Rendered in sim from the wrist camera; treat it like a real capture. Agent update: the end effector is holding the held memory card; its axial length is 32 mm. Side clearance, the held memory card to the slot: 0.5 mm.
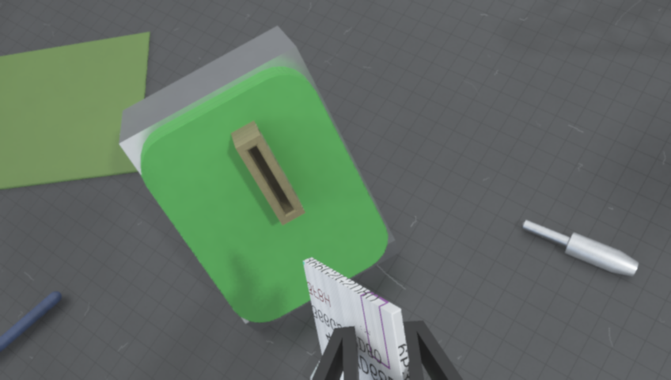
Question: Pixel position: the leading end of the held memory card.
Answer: (316, 308)
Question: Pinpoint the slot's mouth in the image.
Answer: (271, 181)
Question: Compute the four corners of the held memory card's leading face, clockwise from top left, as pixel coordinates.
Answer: (302, 260), (311, 257), (330, 354), (322, 358)
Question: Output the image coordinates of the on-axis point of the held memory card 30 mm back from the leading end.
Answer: (399, 366)
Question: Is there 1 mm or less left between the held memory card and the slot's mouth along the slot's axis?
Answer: no
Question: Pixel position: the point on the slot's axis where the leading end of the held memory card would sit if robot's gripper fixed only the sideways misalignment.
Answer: (323, 306)
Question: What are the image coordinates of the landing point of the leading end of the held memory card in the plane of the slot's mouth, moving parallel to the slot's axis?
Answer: (267, 183)
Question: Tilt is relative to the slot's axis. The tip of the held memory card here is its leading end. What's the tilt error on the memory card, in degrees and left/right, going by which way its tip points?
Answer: 19.3° left
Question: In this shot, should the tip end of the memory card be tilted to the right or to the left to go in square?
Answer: It should be tilted to the right.
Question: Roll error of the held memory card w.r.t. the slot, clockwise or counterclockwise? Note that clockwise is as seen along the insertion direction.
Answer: clockwise
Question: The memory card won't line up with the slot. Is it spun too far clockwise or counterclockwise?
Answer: It's spun 18.6° too far clockwise.
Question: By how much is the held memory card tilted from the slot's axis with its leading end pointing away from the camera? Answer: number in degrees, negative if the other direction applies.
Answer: 4.0
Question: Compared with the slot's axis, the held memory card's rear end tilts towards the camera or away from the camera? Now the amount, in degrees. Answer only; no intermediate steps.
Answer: towards, 4.0 degrees
